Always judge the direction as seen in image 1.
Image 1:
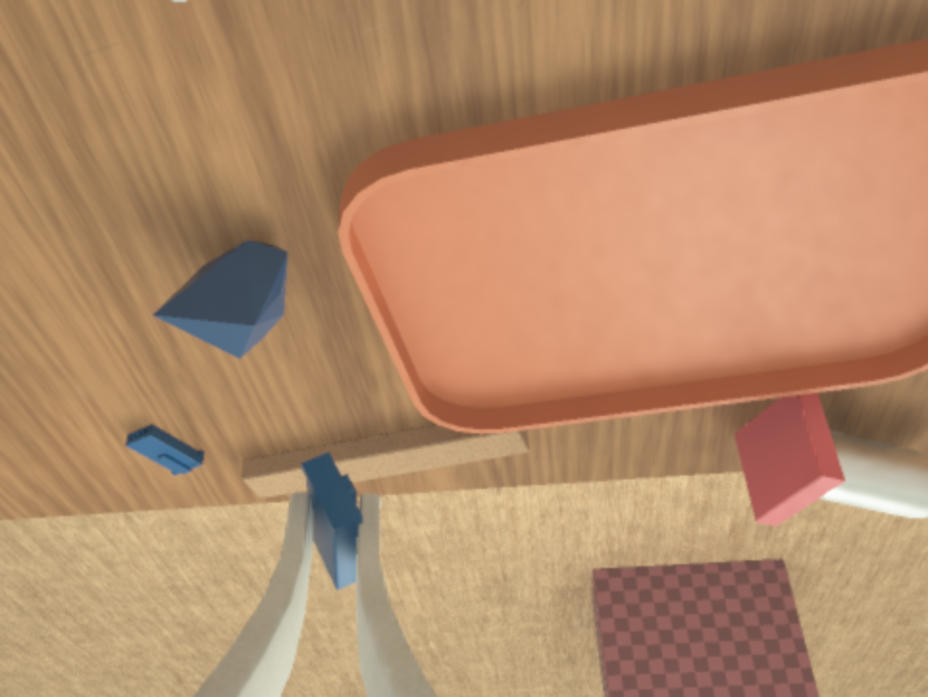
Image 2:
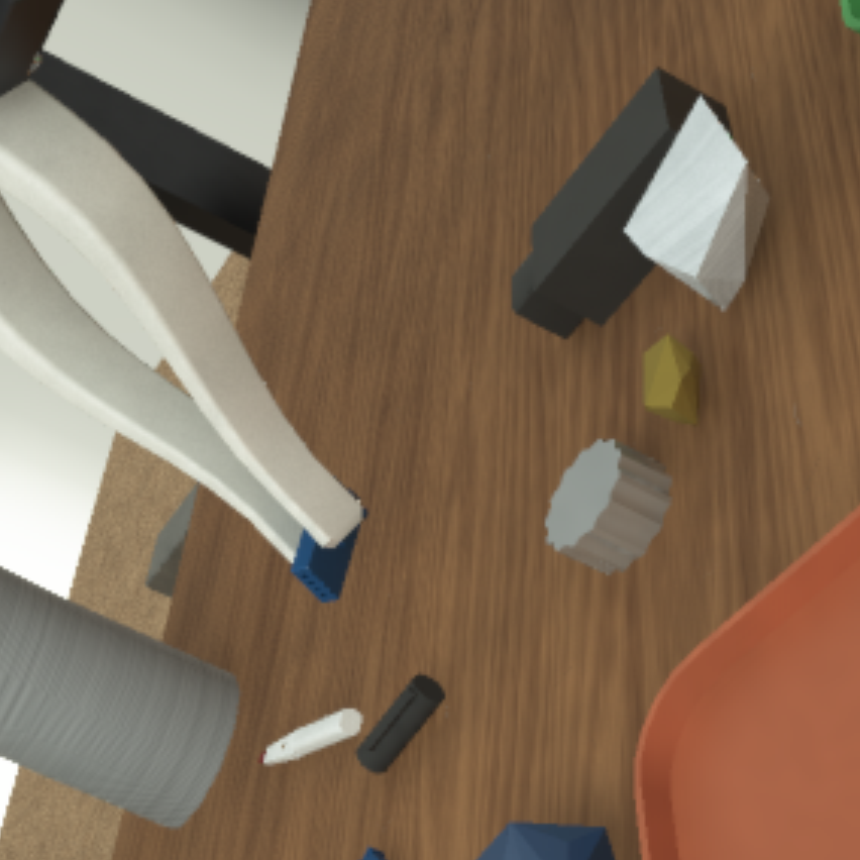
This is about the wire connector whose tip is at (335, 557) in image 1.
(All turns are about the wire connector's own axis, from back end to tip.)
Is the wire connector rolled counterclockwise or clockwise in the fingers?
Counterclockwise
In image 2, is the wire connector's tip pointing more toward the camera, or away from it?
Toward
